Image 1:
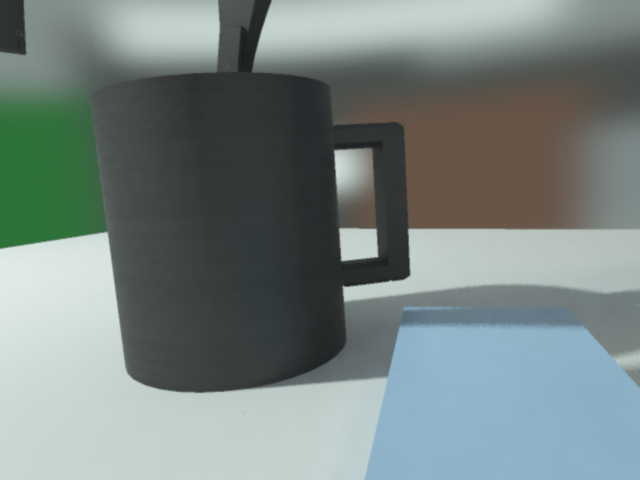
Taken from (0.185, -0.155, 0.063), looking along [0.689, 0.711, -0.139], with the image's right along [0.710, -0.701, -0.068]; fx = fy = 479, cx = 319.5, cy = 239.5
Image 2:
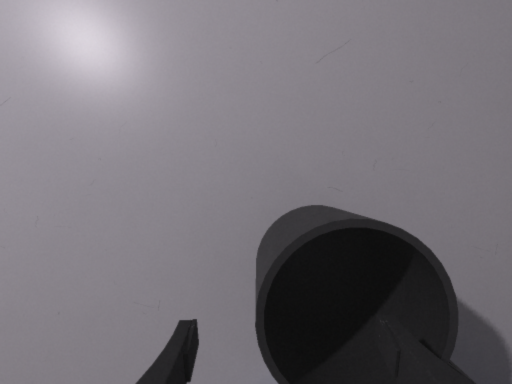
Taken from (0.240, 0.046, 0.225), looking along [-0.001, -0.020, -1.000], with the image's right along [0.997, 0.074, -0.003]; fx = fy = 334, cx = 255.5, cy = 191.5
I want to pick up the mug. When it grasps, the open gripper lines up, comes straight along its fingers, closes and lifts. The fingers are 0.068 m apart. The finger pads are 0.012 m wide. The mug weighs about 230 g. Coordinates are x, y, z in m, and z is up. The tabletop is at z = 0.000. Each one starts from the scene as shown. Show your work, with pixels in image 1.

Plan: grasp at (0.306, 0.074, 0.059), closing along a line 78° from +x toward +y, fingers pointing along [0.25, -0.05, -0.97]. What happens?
Open fingertips: (158, 191) and (197, 190)
Their height above the table: 0.059 m
Way in: a finger hits the mug at (165, 113).
Answer: A finger hits the mug on the way in.

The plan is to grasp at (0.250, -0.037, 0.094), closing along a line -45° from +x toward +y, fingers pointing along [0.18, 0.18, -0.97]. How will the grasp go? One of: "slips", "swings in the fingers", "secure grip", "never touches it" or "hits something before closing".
Open fingertips: (42, 72) and (300, 53)
Their height above the table: 0.094 m
Way in: clear.
Between the pads: nothing. They close 0.003 m short of it.
Answer: never touches it

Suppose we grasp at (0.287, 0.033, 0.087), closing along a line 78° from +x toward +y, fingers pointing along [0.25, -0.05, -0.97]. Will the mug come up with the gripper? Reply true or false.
Open fingertips: (155, 131) and (202, 111)
Their height above the table: 0.087 m
Way in: clear.
The fingers overlap it by 0.006 m from their tips.
Width at the pads: 0.004 m
Once gripped, the pads press on it head-on.
Weight: about 230 g
Center of mass: (246, 241)
The pads can hold that.
Answer: true
